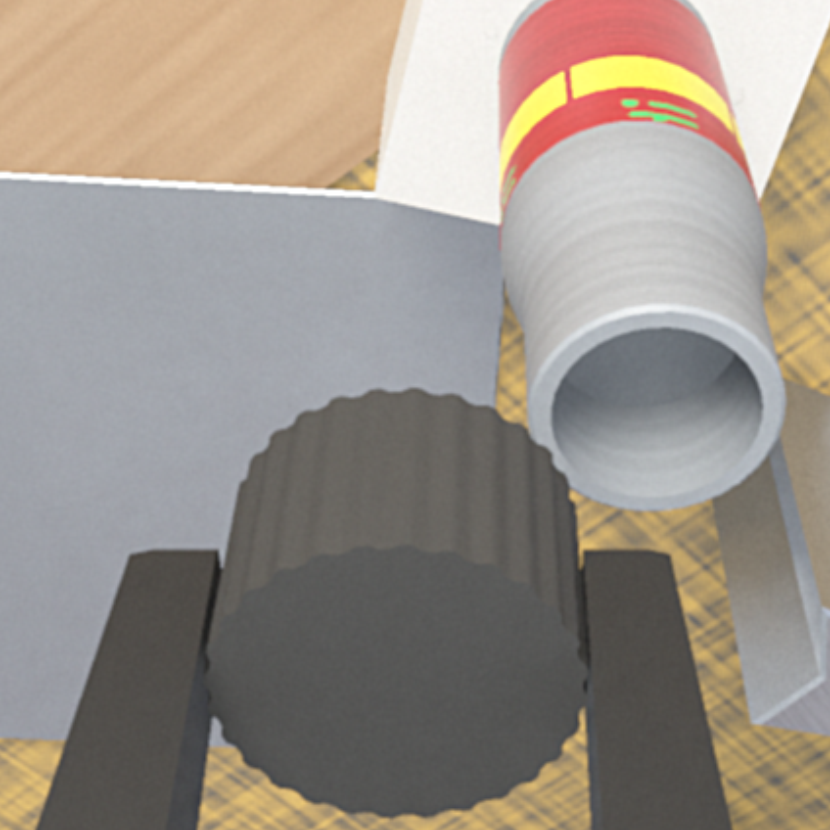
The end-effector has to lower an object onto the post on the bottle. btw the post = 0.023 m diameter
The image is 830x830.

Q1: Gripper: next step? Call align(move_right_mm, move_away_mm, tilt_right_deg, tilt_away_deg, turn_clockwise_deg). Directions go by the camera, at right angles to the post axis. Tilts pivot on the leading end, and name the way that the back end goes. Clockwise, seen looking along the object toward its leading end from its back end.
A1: align(22.1, -2.8, 0, 0, 0)

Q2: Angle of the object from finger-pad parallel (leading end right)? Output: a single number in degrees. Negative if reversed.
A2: 0

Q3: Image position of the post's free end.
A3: (656,415)

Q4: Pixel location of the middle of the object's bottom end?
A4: (406,525)

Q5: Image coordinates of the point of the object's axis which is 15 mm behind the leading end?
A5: (398,653)

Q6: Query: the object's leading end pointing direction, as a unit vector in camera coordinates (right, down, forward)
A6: [0.00, -0.55, 0.84]

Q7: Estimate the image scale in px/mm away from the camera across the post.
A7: 9.0

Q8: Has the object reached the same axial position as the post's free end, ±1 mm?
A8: no

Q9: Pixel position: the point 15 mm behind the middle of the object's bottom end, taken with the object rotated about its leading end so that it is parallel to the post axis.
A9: (398,653)

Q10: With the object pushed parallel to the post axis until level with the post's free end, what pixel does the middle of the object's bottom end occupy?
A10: (410,449)
